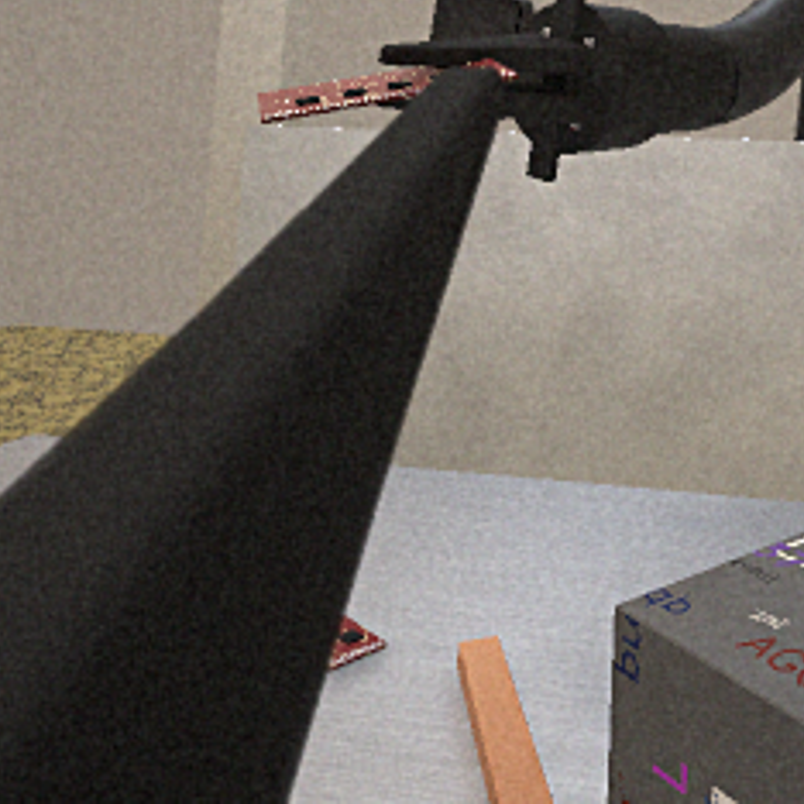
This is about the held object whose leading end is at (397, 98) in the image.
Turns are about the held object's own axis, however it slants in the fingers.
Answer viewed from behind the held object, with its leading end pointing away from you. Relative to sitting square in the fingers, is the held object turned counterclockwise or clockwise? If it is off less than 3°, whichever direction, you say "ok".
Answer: Clockwise
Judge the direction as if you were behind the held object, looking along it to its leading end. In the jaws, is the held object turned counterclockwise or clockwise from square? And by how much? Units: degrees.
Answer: Clockwise, 17°
